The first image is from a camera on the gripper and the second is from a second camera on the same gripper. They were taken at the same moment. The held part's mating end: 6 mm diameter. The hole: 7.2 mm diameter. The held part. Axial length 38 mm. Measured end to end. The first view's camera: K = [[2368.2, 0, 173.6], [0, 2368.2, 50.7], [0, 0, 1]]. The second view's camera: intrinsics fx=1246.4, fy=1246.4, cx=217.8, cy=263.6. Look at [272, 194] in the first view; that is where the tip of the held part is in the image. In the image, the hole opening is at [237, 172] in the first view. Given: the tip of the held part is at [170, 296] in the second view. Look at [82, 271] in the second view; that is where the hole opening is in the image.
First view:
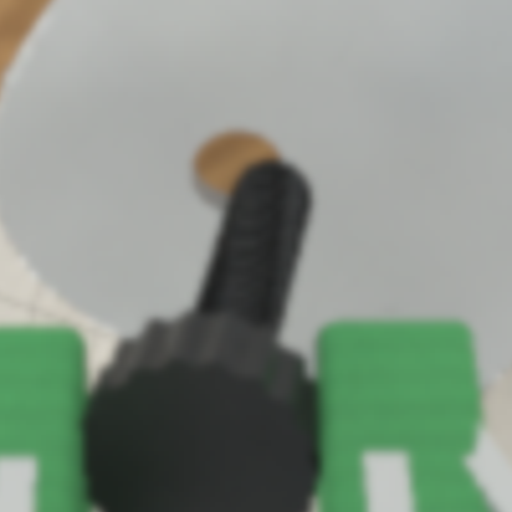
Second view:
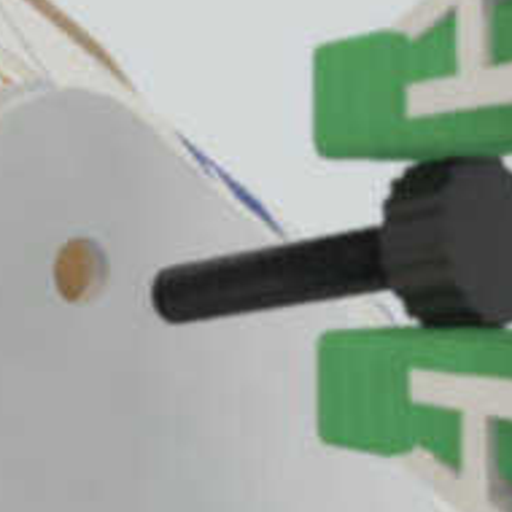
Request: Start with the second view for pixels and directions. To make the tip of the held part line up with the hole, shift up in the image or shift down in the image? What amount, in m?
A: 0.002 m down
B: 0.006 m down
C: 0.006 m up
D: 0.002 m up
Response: D

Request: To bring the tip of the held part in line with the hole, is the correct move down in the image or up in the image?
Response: Up

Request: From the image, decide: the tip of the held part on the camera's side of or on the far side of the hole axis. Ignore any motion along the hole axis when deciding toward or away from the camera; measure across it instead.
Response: Far side

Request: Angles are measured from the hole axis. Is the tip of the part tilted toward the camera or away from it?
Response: toward

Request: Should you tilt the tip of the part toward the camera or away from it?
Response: away

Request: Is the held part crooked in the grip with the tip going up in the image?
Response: No

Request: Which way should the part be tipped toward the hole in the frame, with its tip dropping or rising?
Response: rising

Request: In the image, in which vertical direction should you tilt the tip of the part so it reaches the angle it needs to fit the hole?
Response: Up

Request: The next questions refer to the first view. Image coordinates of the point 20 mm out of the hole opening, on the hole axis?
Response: [240, 303]

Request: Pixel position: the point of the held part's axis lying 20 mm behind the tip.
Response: [236, 324]

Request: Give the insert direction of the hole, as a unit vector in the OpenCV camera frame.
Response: [0.02, -0.40, 0.92]

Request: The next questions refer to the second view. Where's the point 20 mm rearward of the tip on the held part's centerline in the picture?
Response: [324, 268]

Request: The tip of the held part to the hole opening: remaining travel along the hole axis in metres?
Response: 0.010 m

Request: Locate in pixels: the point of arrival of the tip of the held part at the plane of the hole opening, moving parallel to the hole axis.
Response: [107, 294]

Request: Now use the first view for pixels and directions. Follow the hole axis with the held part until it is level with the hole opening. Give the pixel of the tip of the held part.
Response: [270, 133]
